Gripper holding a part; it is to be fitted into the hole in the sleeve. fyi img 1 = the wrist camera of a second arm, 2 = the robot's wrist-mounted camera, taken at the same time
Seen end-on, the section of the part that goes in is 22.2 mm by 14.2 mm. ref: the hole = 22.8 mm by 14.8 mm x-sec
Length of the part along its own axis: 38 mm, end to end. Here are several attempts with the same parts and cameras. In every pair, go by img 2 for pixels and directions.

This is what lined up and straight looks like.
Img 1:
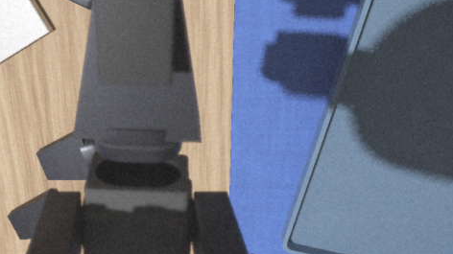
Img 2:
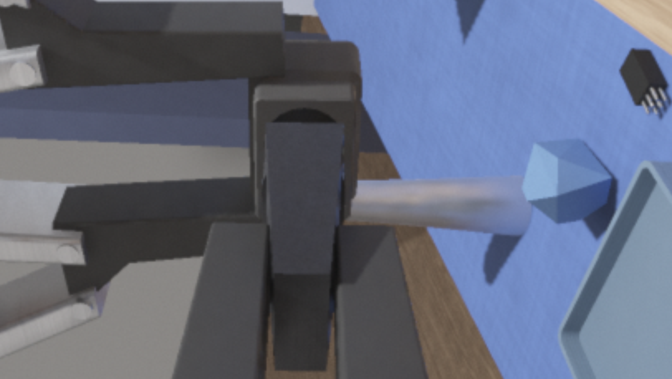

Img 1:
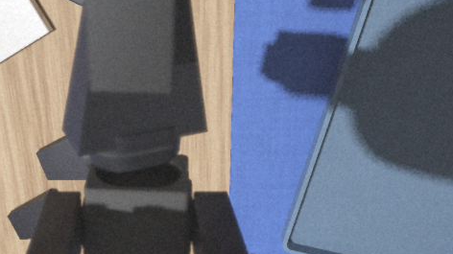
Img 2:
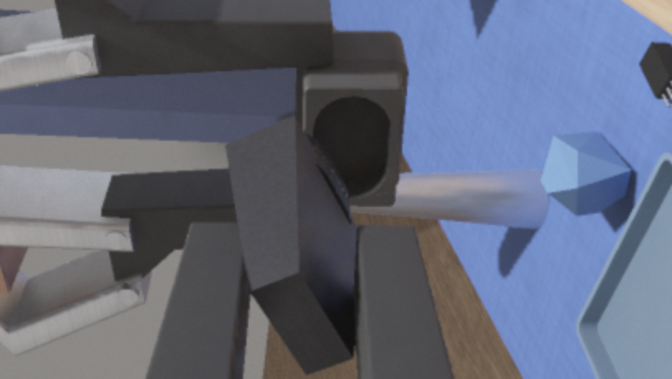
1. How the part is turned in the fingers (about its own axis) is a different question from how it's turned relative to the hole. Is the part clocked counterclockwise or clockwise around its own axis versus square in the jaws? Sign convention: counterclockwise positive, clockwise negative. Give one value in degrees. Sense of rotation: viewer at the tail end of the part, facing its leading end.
27
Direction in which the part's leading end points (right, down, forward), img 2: [-0.01, -0.56, 0.83]

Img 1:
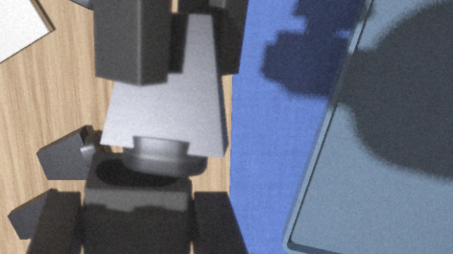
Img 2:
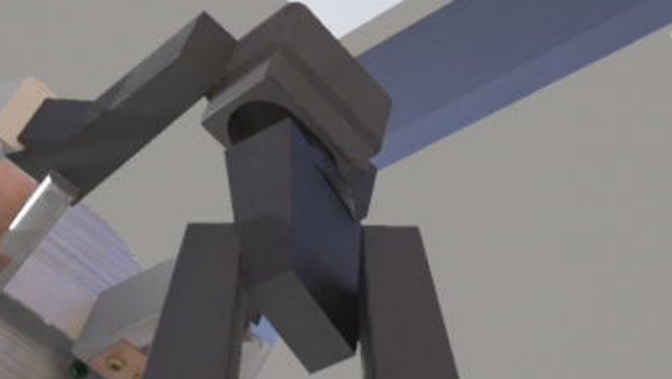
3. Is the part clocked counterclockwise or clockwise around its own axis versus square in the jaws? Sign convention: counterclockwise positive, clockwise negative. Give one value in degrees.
31
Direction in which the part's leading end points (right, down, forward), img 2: [0.01, -0.55, 0.84]

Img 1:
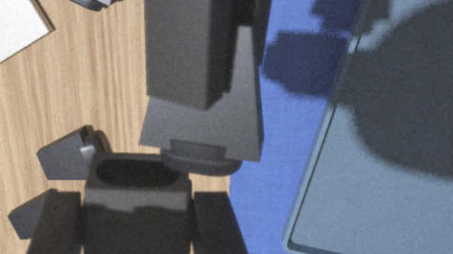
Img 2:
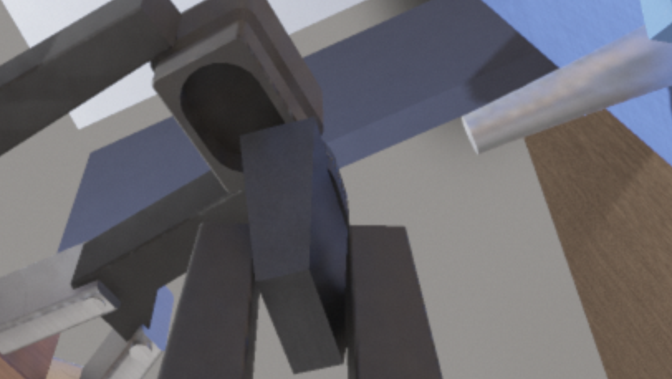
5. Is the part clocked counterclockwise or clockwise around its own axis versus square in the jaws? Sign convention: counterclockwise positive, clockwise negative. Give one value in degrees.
17
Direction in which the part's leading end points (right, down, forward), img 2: [0.01, -0.55, 0.84]

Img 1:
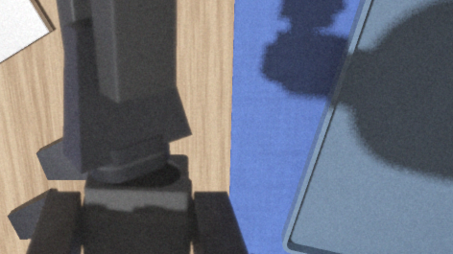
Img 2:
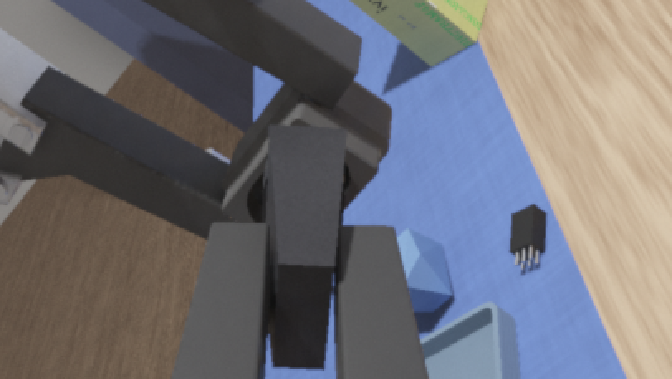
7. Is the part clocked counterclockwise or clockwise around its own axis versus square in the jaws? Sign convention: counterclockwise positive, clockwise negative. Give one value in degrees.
-3
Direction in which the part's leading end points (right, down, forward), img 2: [0.00, -0.49, 0.87]

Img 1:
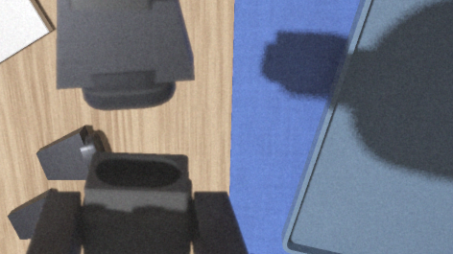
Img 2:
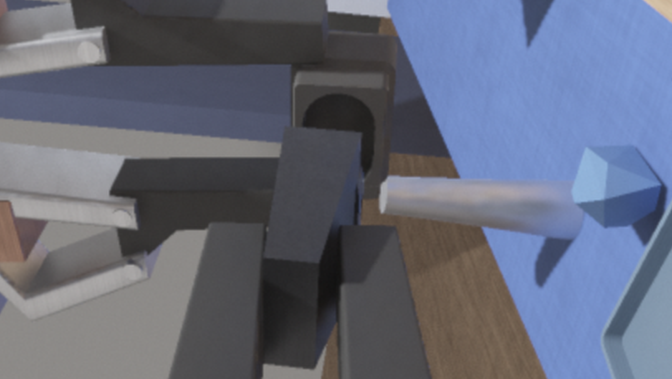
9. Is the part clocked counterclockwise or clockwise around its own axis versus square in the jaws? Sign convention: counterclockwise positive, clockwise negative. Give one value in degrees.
-1
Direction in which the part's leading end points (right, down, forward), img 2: [0.15, -0.45, 0.88]
